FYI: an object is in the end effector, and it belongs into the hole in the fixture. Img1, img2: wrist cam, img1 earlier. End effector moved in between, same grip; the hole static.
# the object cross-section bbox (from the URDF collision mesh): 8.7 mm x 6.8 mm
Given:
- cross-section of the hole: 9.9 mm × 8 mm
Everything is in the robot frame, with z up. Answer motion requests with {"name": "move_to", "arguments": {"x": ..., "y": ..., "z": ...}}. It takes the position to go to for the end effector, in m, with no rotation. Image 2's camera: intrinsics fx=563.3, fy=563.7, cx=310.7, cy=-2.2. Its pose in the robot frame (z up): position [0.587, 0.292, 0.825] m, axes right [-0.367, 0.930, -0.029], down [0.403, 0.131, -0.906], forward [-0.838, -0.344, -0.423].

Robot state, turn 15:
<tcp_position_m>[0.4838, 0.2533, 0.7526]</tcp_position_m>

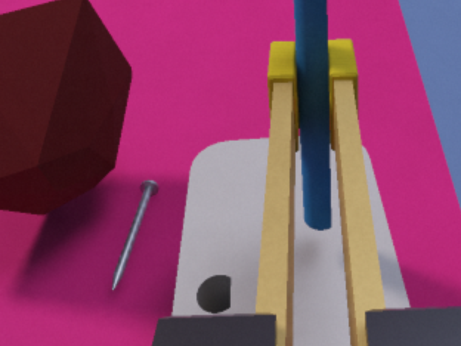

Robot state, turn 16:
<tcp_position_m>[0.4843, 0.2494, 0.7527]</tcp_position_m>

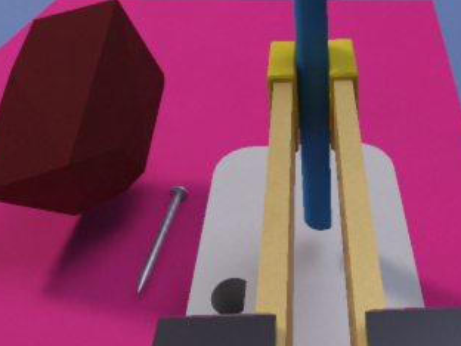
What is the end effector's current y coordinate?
0.2494 m
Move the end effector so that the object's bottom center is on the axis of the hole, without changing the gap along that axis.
{"name": "move_to", "arguments": {"x": 0.5052, "y": 0.2346, "z": 0.7527}}
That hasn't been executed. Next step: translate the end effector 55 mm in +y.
{"name": "move_to", "arguments": {"x": 0.4843, "y": 0.3044, "z": 0.7527}}
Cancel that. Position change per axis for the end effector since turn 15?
[0.0005, -0.0039, 0.0001]
